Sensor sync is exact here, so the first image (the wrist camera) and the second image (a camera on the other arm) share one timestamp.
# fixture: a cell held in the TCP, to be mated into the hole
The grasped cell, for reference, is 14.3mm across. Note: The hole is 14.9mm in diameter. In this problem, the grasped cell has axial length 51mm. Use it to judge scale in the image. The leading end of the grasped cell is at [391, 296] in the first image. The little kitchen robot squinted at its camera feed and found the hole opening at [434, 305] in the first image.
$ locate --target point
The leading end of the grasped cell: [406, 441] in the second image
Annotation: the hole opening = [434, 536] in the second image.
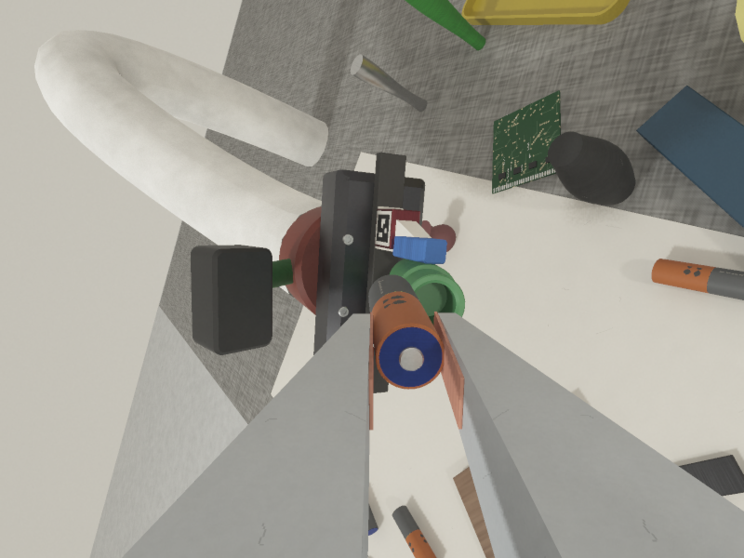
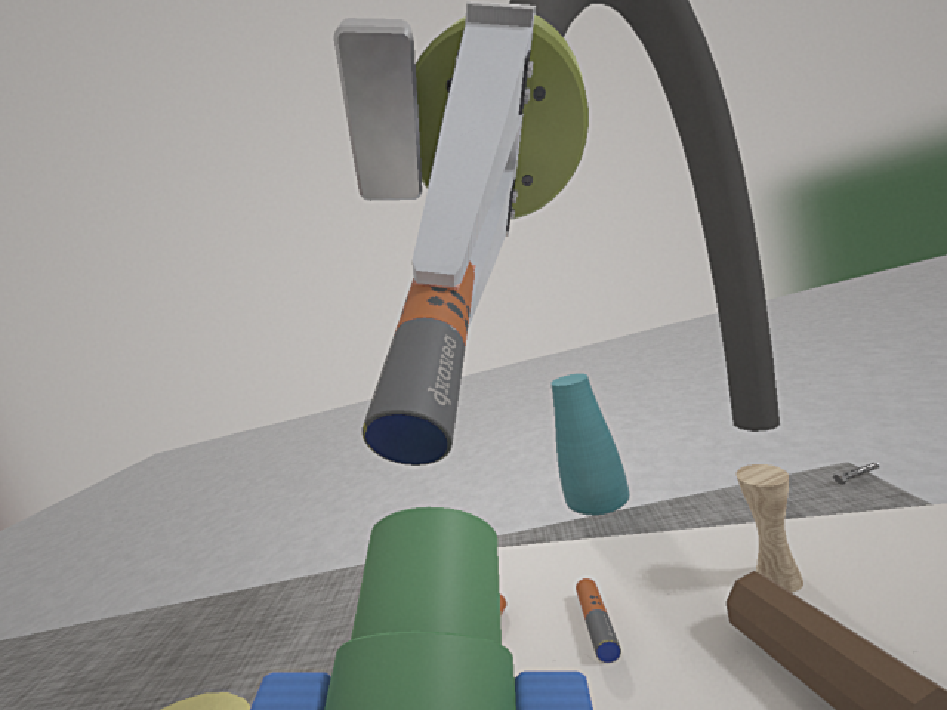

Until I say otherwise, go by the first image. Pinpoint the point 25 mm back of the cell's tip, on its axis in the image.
[398, 320]

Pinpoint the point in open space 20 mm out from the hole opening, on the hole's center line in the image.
[447, 318]

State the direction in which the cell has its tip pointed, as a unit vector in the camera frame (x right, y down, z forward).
[-0.04, -0.21, 0.98]

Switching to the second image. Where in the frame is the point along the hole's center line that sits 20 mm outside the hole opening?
[441, 438]

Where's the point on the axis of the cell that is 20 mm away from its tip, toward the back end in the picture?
[426, 355]

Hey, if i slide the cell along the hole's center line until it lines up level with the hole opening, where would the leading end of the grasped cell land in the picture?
[399, 487]

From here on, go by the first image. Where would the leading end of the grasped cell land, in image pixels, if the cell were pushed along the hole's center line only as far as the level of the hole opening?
[389, 292]

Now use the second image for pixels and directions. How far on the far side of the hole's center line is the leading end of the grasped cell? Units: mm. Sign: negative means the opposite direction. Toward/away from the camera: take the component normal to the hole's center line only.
-15

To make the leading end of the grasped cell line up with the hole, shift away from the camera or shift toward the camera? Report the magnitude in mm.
away, 15 mm

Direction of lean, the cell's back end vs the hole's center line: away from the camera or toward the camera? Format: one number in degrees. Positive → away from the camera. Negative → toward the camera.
-1
